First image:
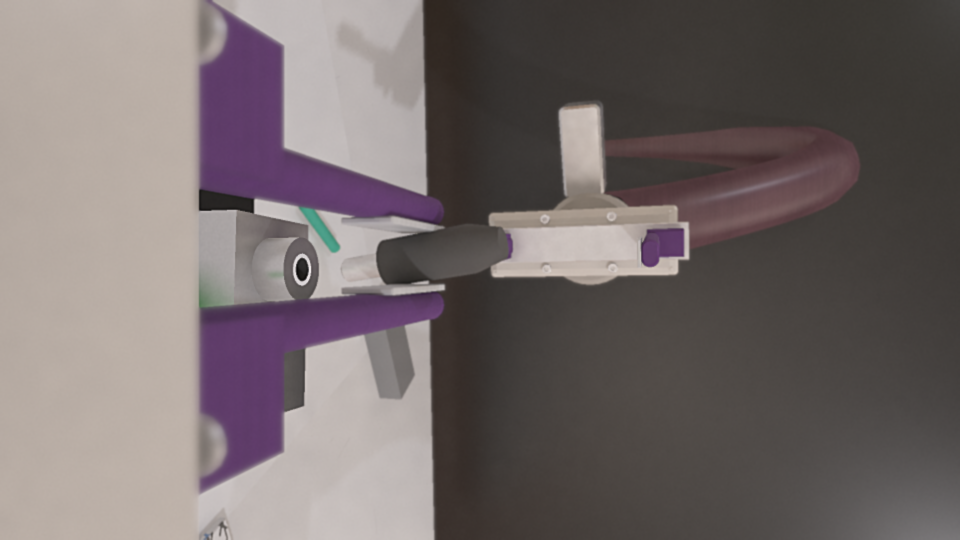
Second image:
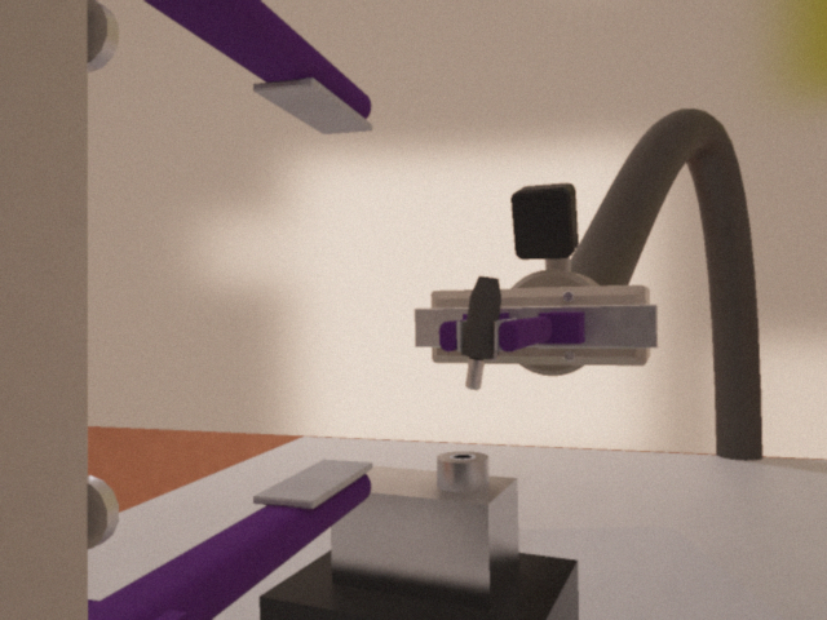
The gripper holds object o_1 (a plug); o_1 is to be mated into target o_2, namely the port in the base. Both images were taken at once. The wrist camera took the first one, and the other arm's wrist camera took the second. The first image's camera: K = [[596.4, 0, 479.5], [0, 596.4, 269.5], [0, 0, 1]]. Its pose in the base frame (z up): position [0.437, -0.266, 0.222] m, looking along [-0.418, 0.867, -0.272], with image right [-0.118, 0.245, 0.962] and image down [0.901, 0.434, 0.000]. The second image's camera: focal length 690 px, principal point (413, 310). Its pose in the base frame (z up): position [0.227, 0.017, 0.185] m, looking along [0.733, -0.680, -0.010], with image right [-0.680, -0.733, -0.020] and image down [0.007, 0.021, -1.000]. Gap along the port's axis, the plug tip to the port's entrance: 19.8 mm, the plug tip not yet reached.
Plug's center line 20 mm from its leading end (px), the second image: (481, 330)
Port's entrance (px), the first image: (302, 269)
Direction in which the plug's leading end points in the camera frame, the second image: [-0.14, 0.99, 0.02]
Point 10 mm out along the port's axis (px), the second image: (462, 425)
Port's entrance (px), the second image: (462, 456)
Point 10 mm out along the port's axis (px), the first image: (336, 269)
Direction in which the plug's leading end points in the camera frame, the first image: [-0.94, 0.15, 0.32]
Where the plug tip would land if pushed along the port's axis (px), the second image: (473, 448)
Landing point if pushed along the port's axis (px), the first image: (270, 270)
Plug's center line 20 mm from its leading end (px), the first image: (424, 256)
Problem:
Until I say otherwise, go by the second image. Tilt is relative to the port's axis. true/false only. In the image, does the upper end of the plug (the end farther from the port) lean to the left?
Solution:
false
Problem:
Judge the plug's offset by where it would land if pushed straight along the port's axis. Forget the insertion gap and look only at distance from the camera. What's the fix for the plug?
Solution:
Move it toward the camera.
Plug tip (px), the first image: (345, 270)
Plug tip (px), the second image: (472, 389)
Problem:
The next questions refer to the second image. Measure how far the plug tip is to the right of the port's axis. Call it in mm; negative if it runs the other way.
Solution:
+4
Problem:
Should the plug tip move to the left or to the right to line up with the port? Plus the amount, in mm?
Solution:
4 mm left
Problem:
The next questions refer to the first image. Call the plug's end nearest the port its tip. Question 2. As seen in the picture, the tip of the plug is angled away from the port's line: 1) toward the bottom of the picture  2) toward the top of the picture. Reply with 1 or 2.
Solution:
1
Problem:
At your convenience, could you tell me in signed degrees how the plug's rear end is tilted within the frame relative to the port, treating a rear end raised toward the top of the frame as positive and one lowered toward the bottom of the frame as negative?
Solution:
+9°
